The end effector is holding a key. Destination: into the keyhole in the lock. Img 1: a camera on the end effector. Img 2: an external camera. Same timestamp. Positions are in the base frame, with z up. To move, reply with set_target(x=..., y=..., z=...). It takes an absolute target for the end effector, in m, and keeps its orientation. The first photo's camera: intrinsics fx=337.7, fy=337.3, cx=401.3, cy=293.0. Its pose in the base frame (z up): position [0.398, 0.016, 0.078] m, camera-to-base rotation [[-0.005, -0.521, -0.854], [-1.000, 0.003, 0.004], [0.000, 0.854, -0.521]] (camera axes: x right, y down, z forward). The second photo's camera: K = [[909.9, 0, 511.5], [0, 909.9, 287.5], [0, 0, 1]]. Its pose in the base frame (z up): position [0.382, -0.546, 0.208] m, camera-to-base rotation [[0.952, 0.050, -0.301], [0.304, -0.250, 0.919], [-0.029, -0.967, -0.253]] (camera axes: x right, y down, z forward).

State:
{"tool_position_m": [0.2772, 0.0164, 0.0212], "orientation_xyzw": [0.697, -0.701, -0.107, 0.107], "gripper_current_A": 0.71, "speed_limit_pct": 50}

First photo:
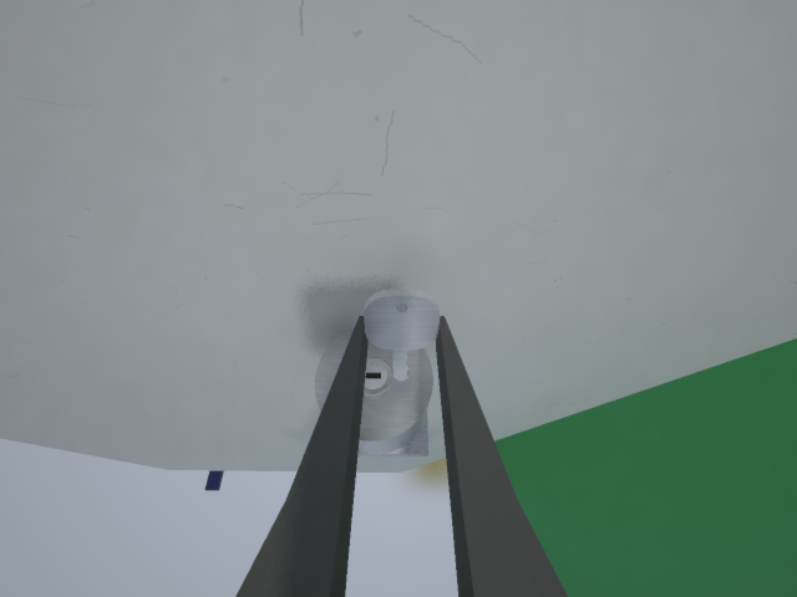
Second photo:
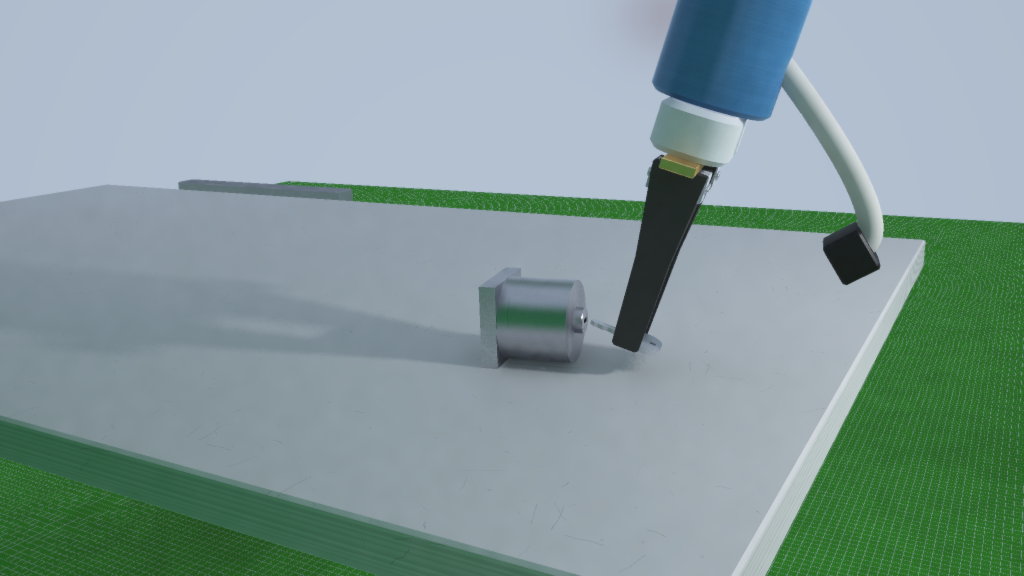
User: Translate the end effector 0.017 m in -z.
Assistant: set_target(x=0.2772, y=0.0164, z=0.0042)
